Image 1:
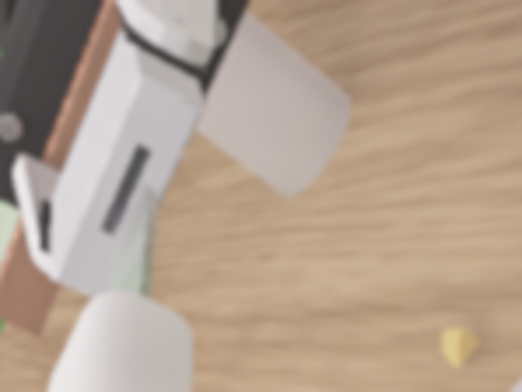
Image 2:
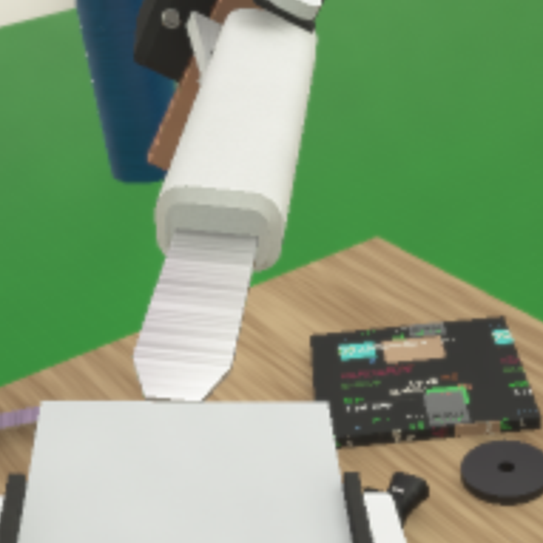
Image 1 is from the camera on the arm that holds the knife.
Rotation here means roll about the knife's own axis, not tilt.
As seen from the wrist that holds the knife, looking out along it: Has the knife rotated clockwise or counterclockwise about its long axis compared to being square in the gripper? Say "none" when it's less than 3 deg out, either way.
clockwise
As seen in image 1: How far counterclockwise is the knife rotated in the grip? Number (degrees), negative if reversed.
-24
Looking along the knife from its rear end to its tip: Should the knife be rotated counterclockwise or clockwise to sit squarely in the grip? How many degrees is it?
counterclockwise, 24 deg
